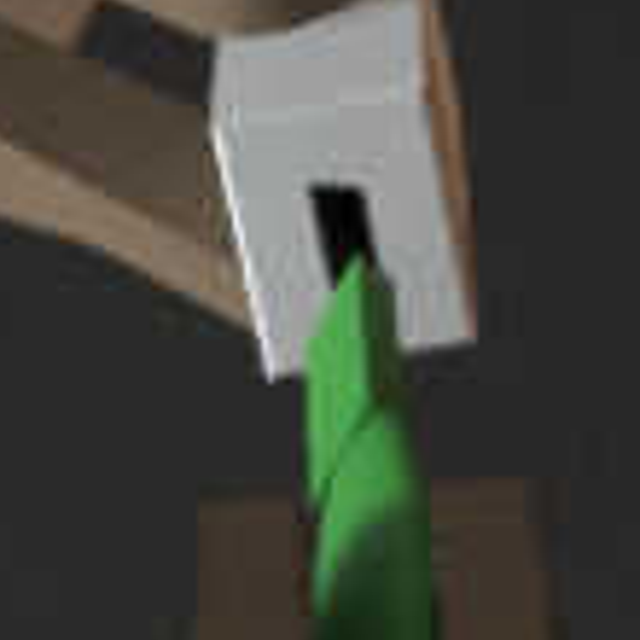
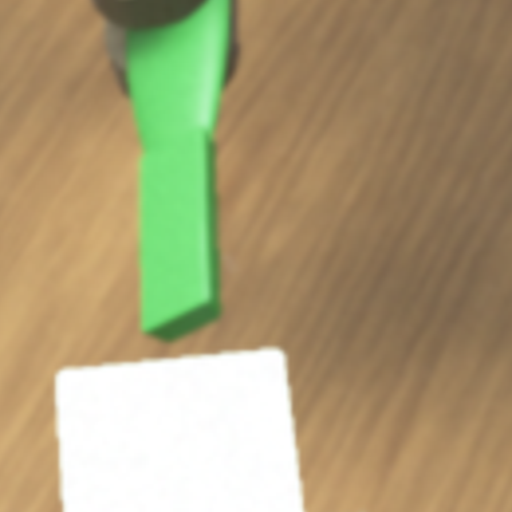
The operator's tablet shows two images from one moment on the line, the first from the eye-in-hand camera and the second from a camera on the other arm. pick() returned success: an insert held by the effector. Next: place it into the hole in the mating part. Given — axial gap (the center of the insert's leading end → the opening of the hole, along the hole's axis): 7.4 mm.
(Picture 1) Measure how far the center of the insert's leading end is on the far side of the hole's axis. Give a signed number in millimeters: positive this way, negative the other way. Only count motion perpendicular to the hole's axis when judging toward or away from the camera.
+1.4
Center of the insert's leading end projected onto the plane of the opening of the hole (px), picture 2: (192, 402)
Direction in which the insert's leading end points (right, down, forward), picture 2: [0.03, 0.80, -0.60]

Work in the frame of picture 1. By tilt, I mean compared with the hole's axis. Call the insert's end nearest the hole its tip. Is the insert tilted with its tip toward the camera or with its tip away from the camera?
It's tilted 3° with its tip toward the camera.

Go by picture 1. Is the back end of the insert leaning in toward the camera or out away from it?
away

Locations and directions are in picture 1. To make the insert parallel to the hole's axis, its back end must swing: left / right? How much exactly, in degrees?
2° left

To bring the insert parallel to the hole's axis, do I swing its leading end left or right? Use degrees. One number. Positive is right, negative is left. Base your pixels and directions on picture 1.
+2
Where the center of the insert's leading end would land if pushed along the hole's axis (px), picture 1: (351, 257)

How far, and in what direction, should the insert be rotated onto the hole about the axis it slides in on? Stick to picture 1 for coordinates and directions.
37 degrees counterclockwise

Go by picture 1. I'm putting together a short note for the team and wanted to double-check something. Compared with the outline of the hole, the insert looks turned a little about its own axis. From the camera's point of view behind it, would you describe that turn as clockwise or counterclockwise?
Clockwise
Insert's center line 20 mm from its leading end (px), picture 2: (179, 129)
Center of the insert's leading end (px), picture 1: (352, 309)
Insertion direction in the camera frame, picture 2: [0.09, 0.81, -0.59]
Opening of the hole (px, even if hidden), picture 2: (173, 404)
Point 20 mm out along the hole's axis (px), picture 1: (347, 382)
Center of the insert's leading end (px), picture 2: (184, 324)
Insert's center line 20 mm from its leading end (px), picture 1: (364, 486)
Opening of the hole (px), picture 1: (345, 235)
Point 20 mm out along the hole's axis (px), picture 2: (154, 199)
